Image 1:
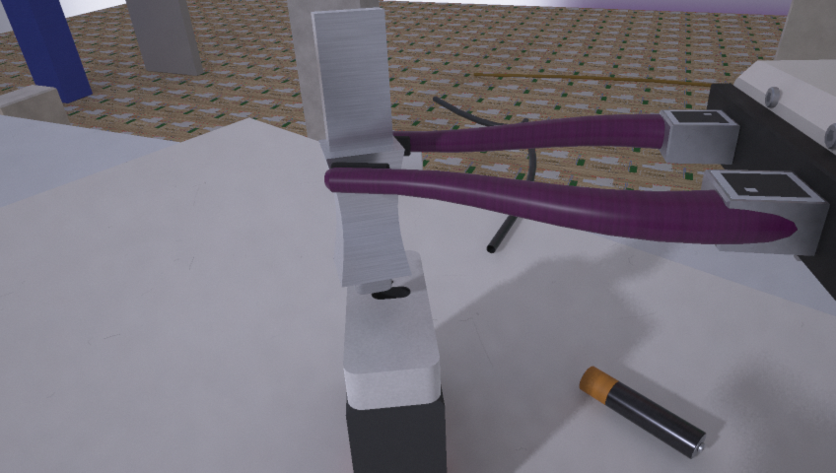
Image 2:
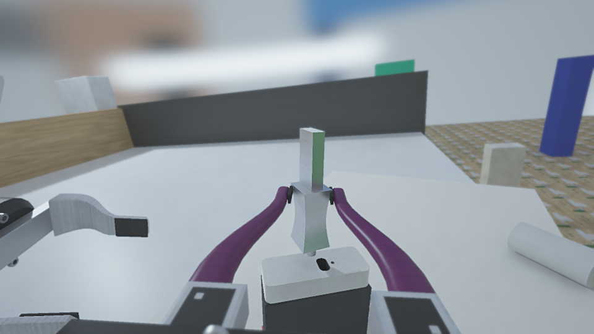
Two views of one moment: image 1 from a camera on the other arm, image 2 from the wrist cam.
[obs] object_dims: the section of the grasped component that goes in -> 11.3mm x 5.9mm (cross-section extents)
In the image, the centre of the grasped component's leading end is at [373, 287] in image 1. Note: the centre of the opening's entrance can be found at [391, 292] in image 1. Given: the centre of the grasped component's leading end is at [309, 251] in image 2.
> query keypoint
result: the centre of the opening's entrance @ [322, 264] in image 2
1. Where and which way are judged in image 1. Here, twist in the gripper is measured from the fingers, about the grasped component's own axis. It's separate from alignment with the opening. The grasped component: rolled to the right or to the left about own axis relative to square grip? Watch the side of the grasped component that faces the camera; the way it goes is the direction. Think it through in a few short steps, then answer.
Across its tip, its midline runs from [355, 291] to [390, 284]
Square in the fingers, that would run from [356, 286] to [390, 289]
So it's rolled about 27° to the right
Answer: Right
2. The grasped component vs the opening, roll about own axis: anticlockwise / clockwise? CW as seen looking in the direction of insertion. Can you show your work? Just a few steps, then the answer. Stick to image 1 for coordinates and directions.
Across its tip, its midline runs from [355, 291] to [390, 284]
Matched to the opening, that would run from [355, 289] to [391, 286]
So it's rolled about 10° anticlockwise
Answer: Anticlockwise
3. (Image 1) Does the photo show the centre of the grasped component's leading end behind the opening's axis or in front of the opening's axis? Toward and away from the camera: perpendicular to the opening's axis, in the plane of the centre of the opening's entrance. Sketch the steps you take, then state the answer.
Image 1: tip at [373, 287], opening at [391, 292]
Image 2: tip at [309, 251], opening at [322, 264]
Let g be the gap along the axis, d the offset away from image 1's camera, and s the offset to the right in image 1
s ≈ -5.2 mm
In image 1 it looks 1.9 mm out along the axis: 0.85 g + 0.53 d + 0.01 s = 1.9
In image 2 it looks -8.9 mm across the axis (right is positive): 0.93 d + 0.36 s = -8.9
Solving: g = 7.0 mm, d = -7.6 mm
Answer: In front
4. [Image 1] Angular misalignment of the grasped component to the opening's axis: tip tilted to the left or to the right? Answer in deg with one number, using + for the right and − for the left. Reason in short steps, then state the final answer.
Tip at [373, 287]
50 mm back along its center line: [357, 122]
If it were straight, that would be at [357, 122]
The difference has a component of 0.0 px to the right
At about 3.88 px/mm, that's 0.0 / 3.88 = 0.0 mm
Its rear end leans asin(0.0 / 50) = 0° that way
Answer: 0
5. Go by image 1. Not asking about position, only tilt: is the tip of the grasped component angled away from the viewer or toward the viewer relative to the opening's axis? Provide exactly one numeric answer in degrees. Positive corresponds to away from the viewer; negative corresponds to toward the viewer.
0
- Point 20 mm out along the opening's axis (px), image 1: [386, 236]
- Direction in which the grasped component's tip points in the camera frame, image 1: [0.05, 0.90, 0.44]
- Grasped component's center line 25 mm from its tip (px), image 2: [310, 216]
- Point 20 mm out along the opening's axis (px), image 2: [324, 236]
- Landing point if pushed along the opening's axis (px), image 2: [309, 260]
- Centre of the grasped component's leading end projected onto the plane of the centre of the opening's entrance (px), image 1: [375, 307]
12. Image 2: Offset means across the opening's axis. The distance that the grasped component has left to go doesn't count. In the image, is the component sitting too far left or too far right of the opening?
Left
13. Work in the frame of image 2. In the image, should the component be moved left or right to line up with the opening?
Right
